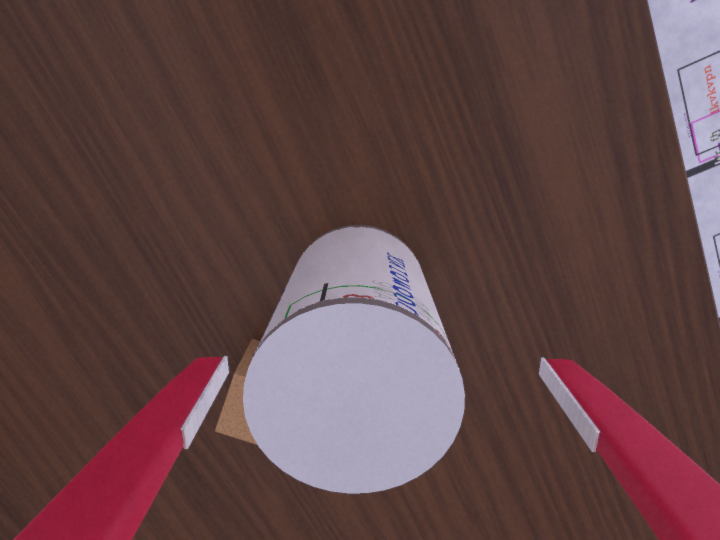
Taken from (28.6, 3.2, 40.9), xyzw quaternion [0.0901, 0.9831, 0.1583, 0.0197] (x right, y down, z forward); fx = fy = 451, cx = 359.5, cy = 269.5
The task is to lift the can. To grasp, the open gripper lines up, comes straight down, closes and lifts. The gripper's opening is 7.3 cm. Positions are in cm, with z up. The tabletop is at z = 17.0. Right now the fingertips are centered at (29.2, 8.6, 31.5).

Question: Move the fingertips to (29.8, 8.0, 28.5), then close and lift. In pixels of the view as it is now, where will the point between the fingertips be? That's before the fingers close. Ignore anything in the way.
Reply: (354, 297)

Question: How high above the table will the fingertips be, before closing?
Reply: 11.5 cm

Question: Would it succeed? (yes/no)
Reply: no
